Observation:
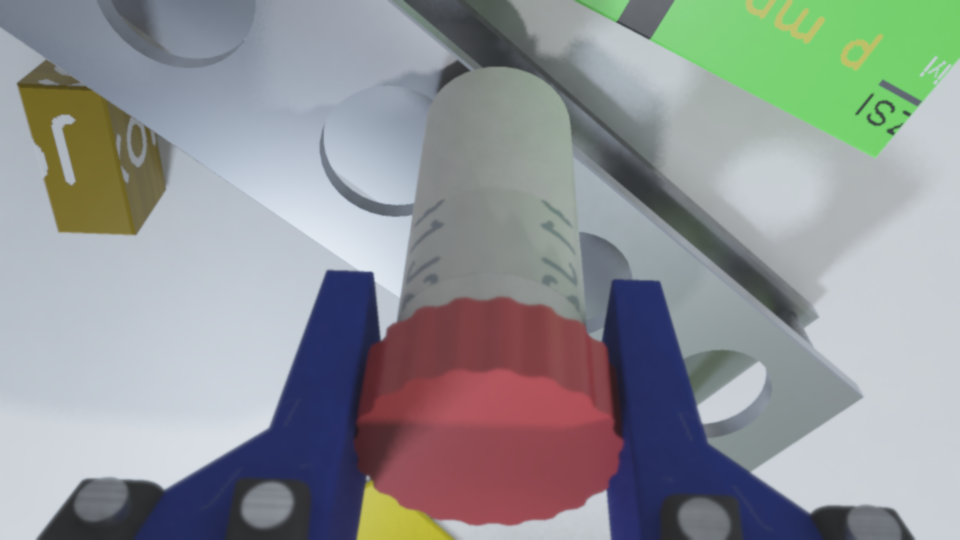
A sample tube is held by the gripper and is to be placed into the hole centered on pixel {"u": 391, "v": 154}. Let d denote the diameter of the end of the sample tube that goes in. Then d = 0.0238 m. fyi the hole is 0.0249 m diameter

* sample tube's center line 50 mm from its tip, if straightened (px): [504, 307]
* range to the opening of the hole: 14.7 cm
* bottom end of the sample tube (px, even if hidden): [497, 128]
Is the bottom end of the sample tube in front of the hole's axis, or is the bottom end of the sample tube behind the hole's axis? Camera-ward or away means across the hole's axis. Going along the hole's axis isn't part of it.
in front
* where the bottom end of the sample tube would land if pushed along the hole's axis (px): [497, 120]
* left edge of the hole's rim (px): [319, 147]
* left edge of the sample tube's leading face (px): [433, 121]
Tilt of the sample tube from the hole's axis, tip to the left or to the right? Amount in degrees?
right, 1 deg
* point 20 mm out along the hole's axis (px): [380, 212]
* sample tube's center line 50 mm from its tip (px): [490, 358]
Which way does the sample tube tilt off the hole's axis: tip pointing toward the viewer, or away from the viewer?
toward
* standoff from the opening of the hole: 3.2 mm
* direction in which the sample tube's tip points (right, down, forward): [0.03, -0.69, 0.72]
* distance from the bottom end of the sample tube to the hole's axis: 19.2 mm
